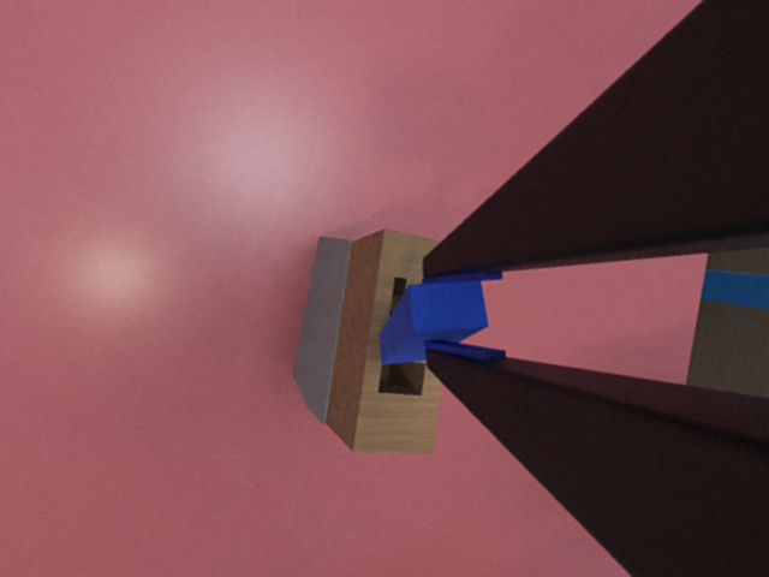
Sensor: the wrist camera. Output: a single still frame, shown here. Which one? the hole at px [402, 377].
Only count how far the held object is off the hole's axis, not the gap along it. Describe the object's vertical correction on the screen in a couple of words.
Move it down

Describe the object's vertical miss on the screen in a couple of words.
Too far up

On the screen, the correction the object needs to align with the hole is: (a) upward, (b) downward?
(b) downward

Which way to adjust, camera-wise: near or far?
Far.

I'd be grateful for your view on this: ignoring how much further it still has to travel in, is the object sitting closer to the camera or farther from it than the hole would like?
closer

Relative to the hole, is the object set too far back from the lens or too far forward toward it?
Too far forward toward the lens, 8 mm.

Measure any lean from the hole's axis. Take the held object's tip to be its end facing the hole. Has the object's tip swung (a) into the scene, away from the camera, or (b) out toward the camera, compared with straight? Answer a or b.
a

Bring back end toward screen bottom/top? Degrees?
Toward screen bottom, 8°

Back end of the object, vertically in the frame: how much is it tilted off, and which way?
8°, up

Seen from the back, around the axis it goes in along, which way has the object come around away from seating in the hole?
Counterclockwise

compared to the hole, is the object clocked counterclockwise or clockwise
counterclockwise

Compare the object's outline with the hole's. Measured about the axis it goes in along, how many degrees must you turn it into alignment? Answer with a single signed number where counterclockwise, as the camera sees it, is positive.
-11 degrees
